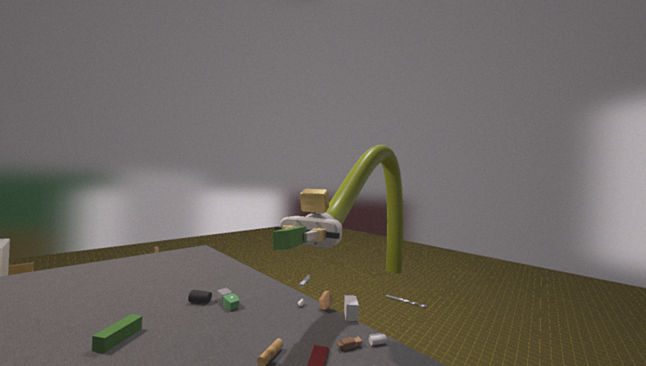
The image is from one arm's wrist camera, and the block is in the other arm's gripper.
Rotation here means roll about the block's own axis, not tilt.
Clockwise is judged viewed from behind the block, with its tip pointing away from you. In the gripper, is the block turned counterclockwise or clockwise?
clockwise
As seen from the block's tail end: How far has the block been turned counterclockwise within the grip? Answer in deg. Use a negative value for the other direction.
-10
